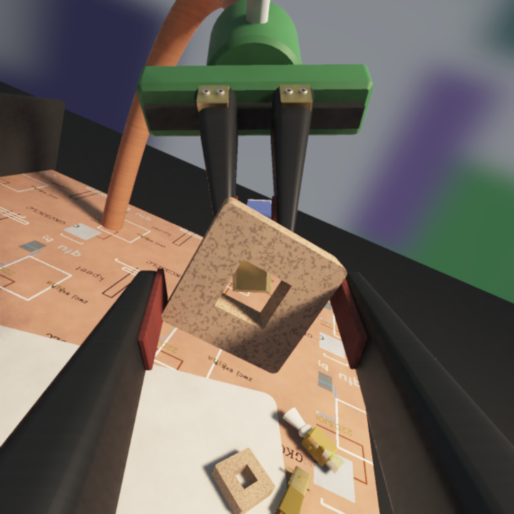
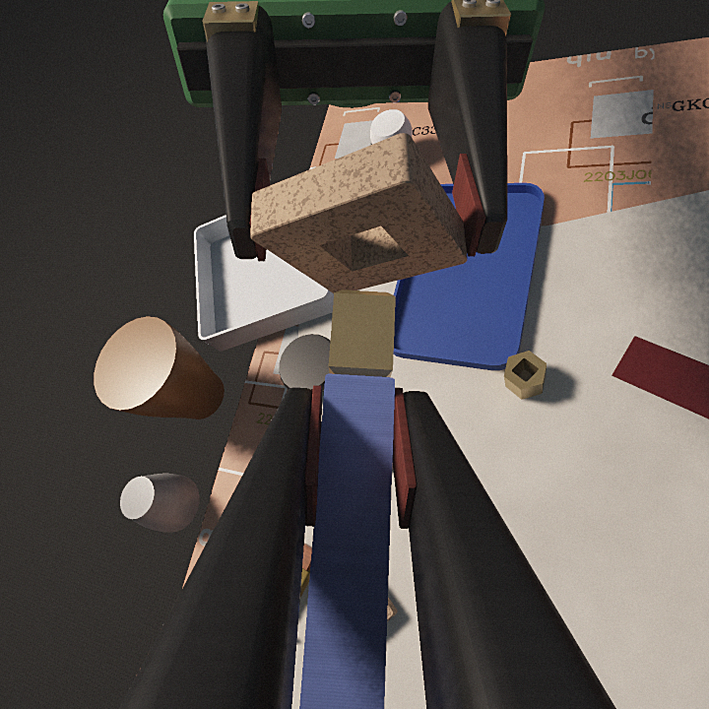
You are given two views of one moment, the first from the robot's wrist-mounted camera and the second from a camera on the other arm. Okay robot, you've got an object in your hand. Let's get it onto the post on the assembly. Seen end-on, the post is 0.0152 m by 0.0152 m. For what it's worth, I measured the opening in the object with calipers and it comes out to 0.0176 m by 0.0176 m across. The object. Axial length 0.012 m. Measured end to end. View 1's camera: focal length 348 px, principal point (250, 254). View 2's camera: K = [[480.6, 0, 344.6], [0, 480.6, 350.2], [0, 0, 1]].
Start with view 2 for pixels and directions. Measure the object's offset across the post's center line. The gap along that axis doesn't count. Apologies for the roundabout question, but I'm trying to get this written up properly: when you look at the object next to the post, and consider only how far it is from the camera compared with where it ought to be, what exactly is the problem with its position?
It's too close to the camera
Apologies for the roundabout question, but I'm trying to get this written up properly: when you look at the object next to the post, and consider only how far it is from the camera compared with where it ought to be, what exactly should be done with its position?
Move it farther from the camera
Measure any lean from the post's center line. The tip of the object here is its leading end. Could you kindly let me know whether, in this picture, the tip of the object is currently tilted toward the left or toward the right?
The tip is tilted toward the right.
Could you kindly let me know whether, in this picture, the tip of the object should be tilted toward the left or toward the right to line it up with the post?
The tip should be tilted toward the left.
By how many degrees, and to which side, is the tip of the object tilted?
4.9° to the right
